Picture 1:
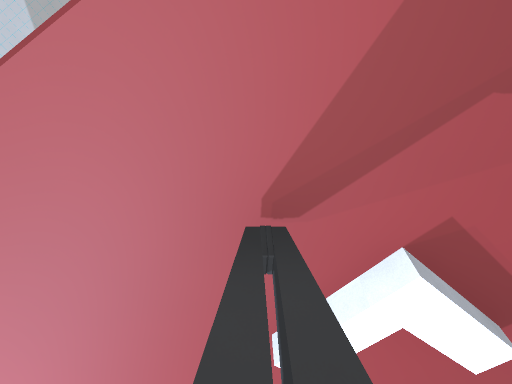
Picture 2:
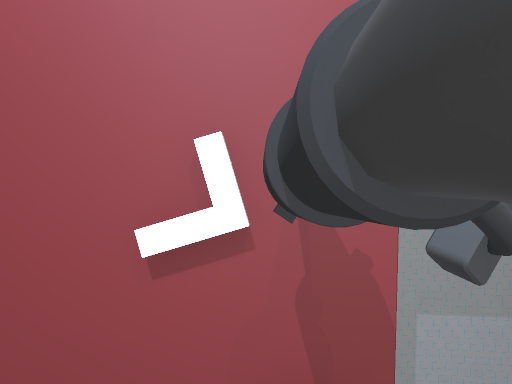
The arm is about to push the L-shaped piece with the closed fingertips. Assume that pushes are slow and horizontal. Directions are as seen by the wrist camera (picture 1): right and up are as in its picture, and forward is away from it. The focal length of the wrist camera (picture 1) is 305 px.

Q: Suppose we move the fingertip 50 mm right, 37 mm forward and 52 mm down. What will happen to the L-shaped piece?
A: It slides, and turns counterclockwise by about 10° (seen from above).
